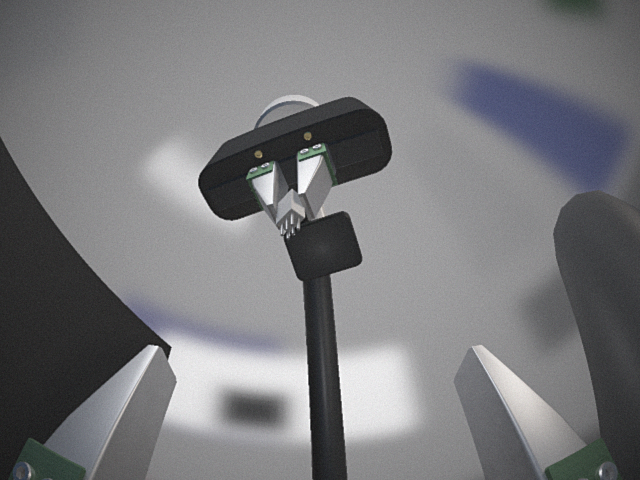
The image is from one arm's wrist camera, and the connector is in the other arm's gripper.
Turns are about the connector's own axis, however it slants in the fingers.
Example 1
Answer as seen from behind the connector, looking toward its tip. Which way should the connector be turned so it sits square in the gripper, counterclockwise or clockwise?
counterclockwise

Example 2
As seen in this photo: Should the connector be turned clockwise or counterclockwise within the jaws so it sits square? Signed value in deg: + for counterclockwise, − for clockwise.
-28.9
